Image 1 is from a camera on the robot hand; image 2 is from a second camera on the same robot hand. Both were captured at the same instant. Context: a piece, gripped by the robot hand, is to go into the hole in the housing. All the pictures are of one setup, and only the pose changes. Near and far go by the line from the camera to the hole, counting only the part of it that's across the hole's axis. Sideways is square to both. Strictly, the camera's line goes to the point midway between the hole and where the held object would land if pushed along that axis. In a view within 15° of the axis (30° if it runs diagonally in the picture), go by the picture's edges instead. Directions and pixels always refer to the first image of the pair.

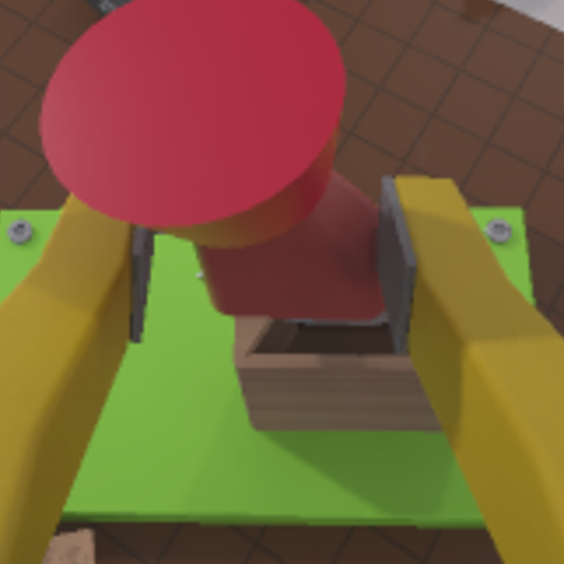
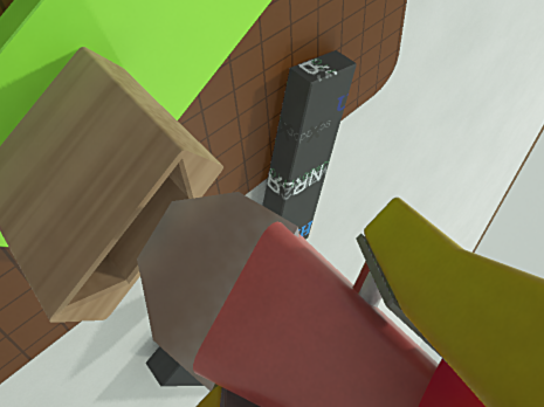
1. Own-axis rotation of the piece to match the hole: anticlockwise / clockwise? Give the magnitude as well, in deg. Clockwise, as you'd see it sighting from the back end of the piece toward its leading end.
6.0 degrees anticlockwise
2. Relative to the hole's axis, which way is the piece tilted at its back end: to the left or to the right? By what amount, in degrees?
12.5 degrees left
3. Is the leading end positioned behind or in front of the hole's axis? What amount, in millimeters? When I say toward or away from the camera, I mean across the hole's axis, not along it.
0.0 mm
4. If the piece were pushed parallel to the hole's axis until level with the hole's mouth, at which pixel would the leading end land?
[337, 318]
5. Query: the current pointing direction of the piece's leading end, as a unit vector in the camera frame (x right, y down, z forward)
[0.28, 0.54, 0.79]

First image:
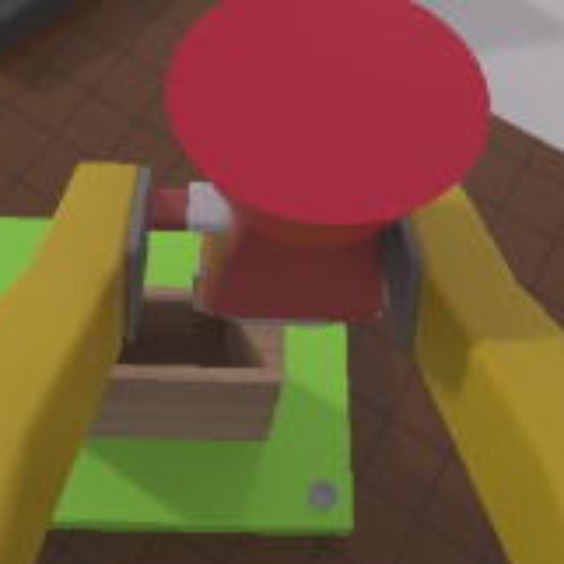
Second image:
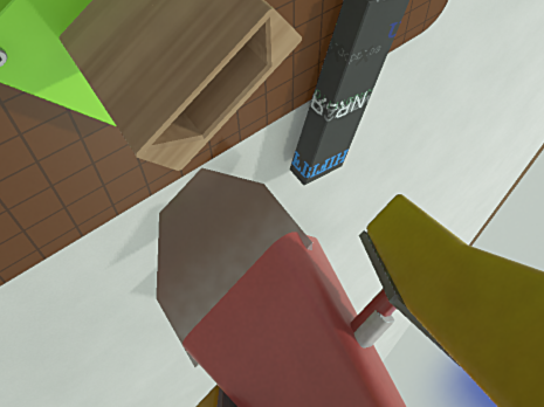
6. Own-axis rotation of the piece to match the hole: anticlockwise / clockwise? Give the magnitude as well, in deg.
0.7 degrees anticlockwise
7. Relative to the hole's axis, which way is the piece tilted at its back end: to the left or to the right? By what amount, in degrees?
0.1 degrees left
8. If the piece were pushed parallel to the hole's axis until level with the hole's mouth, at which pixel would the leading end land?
[276, 334]
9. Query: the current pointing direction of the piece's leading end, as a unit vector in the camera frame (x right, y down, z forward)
[-0.05, 0.56, 0.83]

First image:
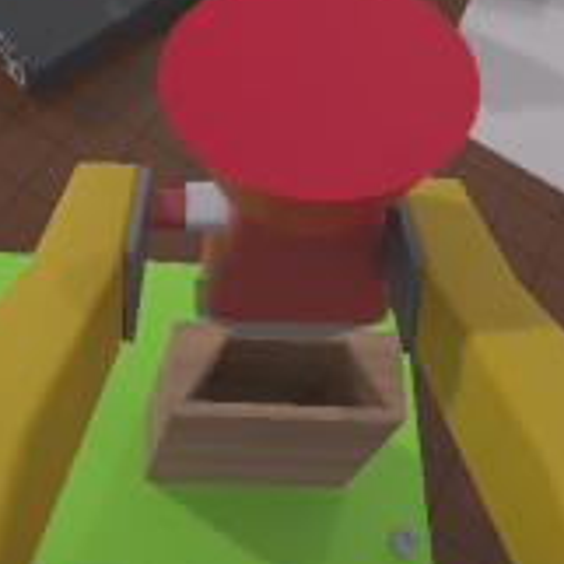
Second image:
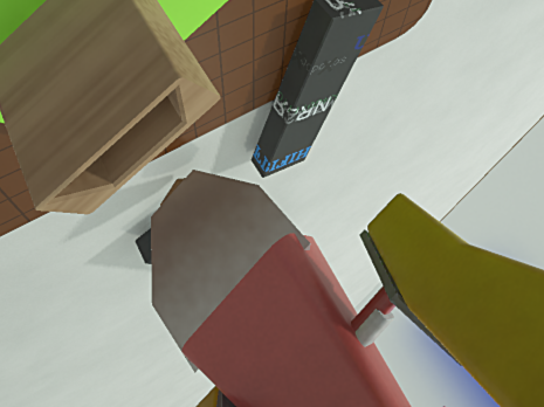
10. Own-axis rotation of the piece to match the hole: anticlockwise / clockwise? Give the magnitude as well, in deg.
2.1 degrees anticlockwise
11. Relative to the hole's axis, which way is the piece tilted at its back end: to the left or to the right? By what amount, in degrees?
7.5 degrees left
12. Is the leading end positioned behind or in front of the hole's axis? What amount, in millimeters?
0.4 mm behind
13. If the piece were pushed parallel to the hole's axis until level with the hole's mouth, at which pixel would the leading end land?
[270, 356]
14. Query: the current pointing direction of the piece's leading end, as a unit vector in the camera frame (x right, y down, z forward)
[-0.02, 0.60, 0.80]

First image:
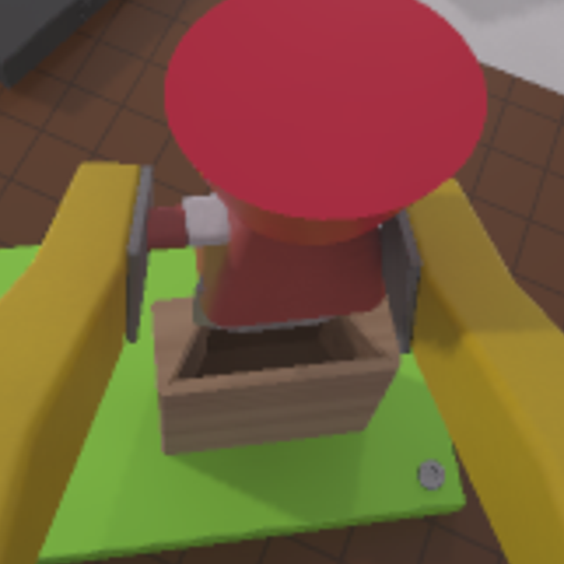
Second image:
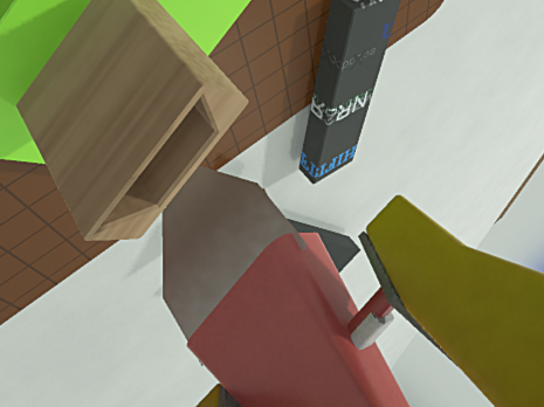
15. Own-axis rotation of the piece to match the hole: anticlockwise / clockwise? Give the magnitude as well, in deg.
0.0 degrees
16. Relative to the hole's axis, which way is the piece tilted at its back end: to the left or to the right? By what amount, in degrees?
0.0 degrees
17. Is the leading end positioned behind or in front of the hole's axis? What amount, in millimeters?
0.6 mm behind
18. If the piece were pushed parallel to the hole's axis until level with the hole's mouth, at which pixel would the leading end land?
[274, 330]
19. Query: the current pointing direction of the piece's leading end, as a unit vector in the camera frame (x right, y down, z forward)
[-0.05, 0.57, 0.82]

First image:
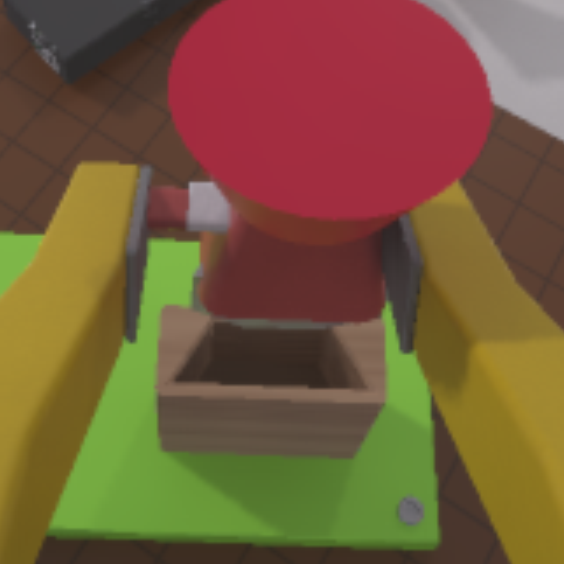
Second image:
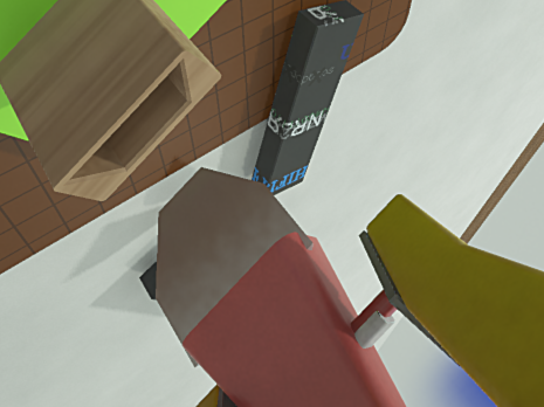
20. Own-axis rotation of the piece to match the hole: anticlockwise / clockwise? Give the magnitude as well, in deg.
0.0 degrees
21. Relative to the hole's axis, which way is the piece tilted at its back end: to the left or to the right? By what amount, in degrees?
0.0 degrees
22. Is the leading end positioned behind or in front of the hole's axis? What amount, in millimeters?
0.0 mm
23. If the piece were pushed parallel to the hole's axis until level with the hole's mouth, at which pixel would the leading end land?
[272, 353]
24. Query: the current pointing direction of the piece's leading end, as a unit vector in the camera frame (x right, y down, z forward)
[-0.05, 0.57, 0.82]
